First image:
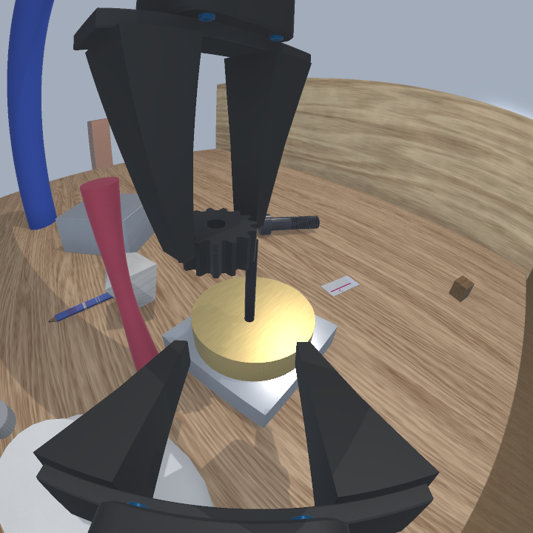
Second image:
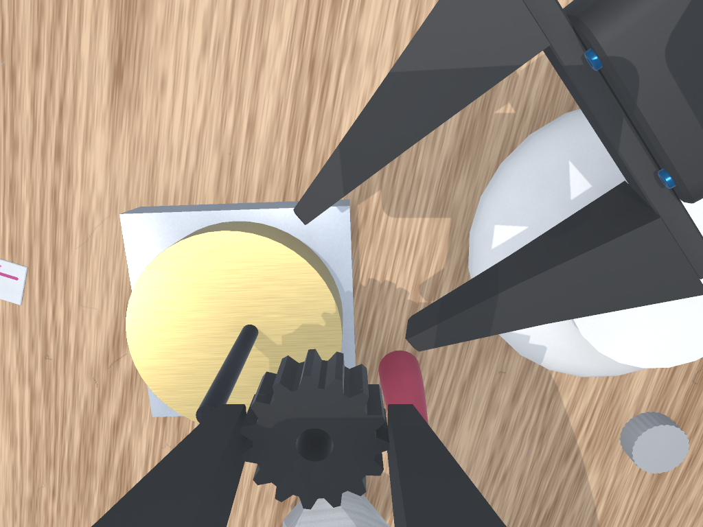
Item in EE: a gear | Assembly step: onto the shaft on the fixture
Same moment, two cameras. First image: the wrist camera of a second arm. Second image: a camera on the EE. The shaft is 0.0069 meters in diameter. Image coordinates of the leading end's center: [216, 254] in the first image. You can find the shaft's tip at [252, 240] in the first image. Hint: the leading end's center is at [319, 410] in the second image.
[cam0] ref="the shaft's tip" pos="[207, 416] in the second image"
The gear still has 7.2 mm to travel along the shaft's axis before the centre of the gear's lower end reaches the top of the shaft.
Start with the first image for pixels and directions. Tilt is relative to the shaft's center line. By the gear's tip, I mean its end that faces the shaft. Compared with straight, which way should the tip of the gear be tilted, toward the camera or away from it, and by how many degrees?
Toward the camera, 2°
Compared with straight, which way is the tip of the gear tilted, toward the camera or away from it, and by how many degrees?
Away from the camera, 2°
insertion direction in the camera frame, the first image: [-0.05, 0.84, 0.54]
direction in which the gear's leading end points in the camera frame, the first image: [-0.08, 0.82, 0.56]
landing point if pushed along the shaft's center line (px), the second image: [320, 396]
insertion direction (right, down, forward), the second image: [0.00, -0.26, 0.97]
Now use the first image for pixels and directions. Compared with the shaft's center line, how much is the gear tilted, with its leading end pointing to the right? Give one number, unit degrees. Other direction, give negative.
-2
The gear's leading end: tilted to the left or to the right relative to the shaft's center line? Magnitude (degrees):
left, 2°
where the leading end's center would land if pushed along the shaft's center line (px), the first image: [216, 267]
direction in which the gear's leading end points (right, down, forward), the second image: [0.00, -0.22, 0.97]
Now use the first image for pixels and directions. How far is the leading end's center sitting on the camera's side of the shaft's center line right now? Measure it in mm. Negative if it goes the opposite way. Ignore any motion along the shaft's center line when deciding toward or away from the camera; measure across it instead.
28.0
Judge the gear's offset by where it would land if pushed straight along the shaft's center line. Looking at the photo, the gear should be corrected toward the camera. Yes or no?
No
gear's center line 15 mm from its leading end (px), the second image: [314, 443]
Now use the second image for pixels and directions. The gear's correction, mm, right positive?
-29.3 mm
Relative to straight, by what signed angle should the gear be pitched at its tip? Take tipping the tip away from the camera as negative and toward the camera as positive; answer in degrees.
+2°
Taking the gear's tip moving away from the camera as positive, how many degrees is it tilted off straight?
2°
